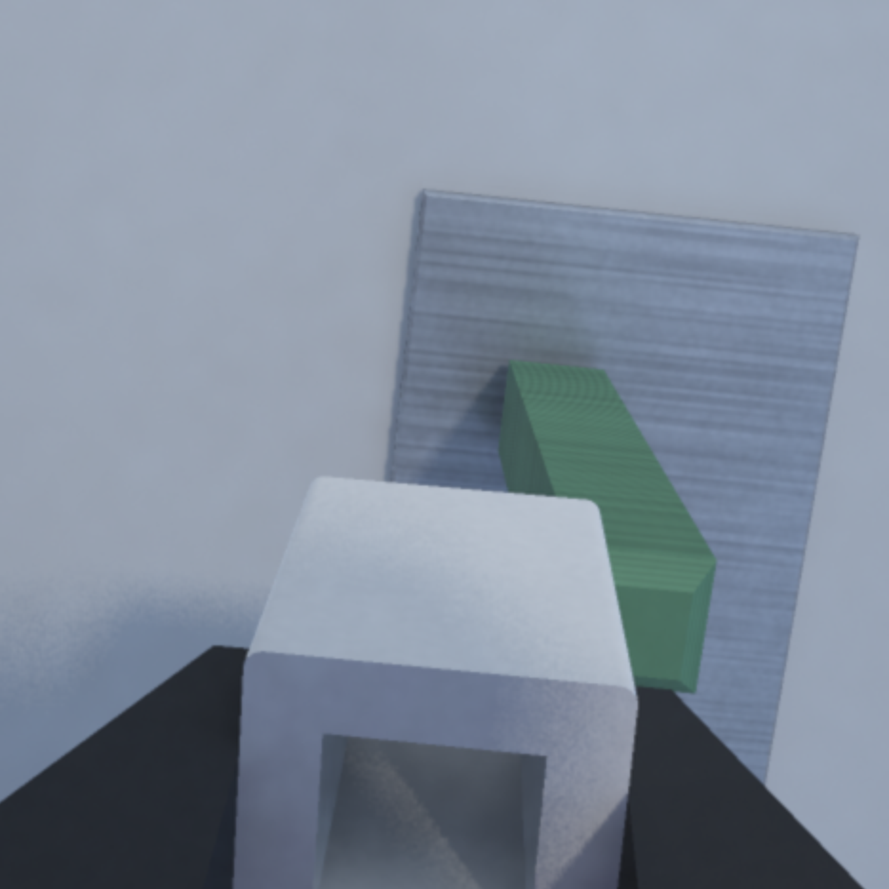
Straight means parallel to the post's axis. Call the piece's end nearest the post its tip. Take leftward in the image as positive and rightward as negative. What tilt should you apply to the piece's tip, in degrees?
4.4°
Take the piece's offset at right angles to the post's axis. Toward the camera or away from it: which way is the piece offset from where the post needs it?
Toward
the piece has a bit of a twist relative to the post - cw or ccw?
ccw
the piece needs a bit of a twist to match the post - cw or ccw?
cw
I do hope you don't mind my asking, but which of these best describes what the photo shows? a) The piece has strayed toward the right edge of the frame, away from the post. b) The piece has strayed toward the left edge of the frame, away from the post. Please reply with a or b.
b
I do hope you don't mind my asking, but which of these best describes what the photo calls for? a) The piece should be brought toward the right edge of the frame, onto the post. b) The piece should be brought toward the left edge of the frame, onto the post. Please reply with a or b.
a
